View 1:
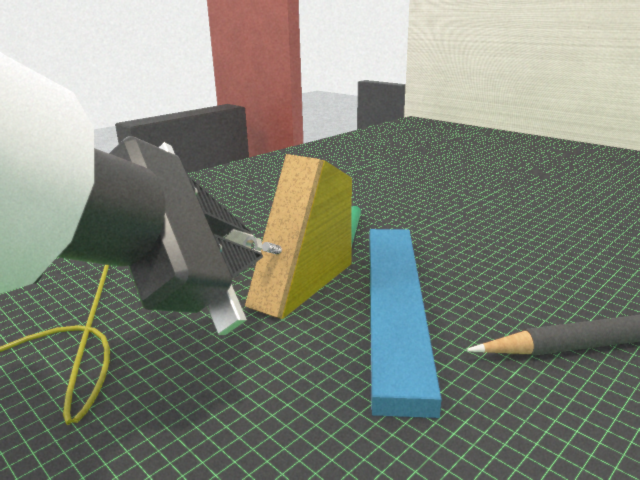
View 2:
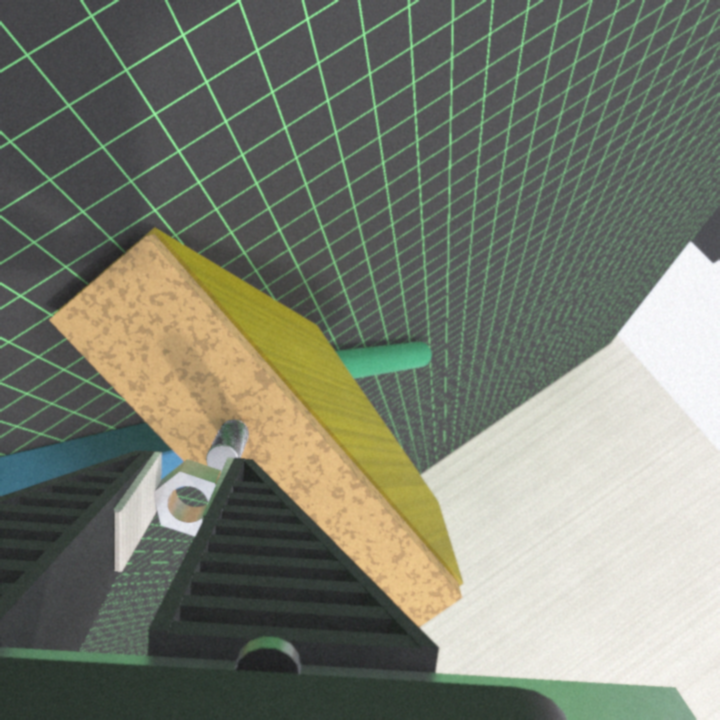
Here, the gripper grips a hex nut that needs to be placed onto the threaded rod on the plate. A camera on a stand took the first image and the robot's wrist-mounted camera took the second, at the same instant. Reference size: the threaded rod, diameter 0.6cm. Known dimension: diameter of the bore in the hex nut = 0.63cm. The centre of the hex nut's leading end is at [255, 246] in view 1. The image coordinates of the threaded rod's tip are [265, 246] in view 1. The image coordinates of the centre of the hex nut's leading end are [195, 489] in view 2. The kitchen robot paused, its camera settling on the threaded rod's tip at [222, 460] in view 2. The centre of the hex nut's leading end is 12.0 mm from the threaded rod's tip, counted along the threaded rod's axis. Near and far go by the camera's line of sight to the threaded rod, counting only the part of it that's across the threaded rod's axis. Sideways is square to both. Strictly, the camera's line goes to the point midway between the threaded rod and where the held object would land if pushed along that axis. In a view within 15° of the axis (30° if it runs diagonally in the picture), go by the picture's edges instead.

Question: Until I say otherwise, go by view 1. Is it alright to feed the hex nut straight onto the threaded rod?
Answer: Not yet. Shift the hex nut 1.5 mm toward the top of the picture and 1.5 mm away from the viewer. Then guide it straight on.
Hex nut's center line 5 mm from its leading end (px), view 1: [250, 245]
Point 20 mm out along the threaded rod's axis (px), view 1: [245, 241]
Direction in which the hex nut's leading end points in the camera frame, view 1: [0.47, 0.16, 0.87]
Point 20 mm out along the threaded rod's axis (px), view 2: [197, 514]
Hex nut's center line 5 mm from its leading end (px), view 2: [188, 504]
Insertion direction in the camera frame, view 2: [-0.03, -0.26, 0.97]
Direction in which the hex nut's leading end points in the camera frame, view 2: [-0.03, -0.26, 0.97]
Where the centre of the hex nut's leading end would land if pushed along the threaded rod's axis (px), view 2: [210, 459]
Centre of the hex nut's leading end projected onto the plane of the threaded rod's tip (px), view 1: [266, 249]
